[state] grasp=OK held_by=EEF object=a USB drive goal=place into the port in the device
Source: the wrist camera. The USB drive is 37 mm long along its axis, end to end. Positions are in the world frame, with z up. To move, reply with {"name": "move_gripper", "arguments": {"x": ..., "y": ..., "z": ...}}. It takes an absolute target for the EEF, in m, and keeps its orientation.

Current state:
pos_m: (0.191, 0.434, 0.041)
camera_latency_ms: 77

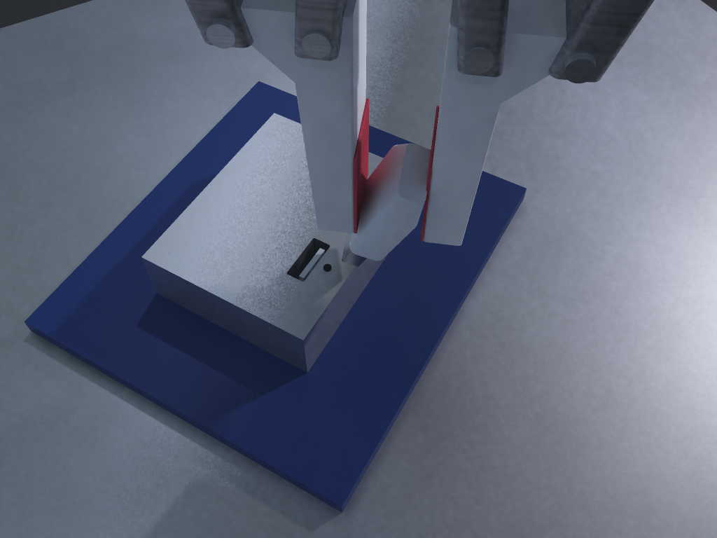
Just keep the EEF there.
{"name": "move_gripper", "arguments": {"x": 0.191, "y": 0.434, "z": 0.041}}
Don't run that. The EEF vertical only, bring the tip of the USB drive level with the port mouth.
{"name": "move_gripper", "arguments": {"x": 0.191, "y": 0.434, "z": 0.037}}
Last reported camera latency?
77 ms
